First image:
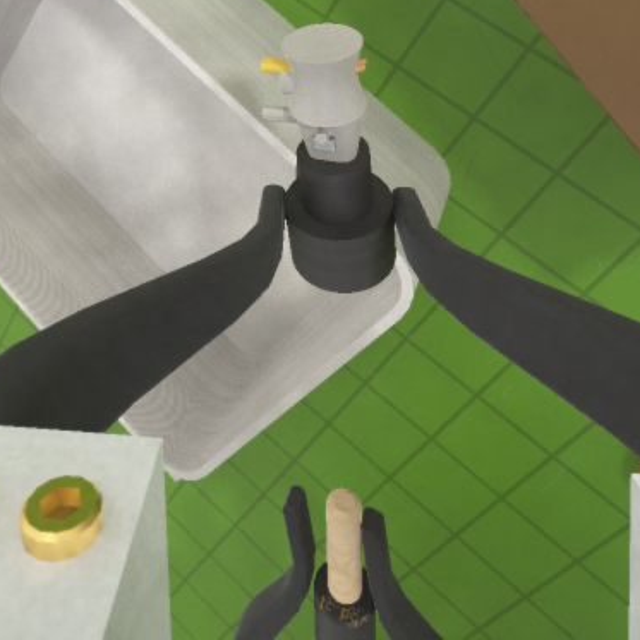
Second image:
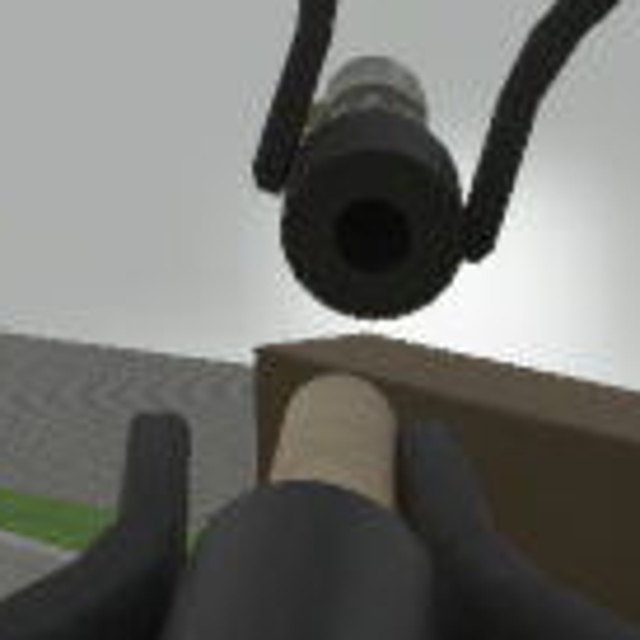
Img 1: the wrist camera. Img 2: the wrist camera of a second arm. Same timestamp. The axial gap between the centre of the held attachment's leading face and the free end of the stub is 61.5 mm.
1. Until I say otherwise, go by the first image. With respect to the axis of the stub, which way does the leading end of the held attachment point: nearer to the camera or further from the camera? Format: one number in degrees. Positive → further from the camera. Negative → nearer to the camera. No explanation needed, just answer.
7
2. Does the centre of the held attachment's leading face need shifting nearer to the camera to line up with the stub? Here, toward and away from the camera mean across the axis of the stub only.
yes
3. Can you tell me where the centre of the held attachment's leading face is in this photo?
(342, 252)
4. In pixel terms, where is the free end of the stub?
(344, 501)
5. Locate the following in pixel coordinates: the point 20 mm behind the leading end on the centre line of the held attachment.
(334, 164)
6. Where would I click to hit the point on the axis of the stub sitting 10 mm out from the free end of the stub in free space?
(343, 467)
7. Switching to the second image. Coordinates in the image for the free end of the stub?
(342, 421)
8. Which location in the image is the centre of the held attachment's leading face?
(372, 235)
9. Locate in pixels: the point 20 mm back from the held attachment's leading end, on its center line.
(373, 168)
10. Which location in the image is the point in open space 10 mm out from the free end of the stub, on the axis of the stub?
(349, 375)
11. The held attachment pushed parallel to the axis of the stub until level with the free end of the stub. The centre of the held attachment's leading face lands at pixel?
(335, 454)
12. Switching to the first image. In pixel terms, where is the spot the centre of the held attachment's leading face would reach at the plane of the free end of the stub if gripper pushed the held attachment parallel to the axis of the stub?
(344, 490)
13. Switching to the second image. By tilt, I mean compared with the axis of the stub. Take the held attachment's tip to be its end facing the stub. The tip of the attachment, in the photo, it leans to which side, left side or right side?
right
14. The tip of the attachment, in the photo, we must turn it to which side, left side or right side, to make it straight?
left
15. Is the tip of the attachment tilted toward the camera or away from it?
away
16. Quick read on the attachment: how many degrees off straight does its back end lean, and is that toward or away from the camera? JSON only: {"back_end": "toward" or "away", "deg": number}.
{"back_end": "toward", "deg": 7}
